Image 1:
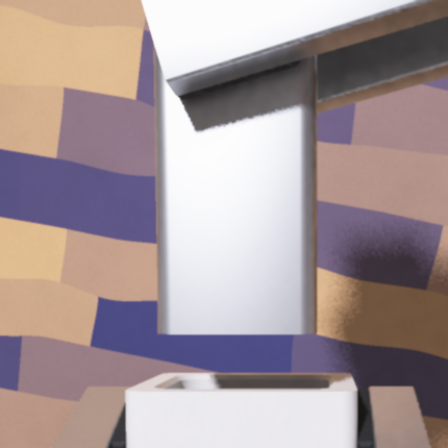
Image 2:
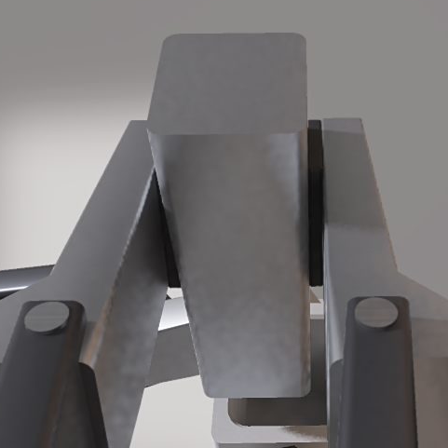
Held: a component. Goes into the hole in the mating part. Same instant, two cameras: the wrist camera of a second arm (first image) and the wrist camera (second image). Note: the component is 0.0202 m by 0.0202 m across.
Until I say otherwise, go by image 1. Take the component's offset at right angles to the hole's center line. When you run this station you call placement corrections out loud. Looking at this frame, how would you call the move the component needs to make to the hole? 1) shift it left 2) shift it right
2
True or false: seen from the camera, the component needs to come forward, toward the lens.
False
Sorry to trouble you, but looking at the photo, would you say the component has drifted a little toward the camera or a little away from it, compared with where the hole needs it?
toward
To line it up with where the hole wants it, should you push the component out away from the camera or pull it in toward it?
Push out
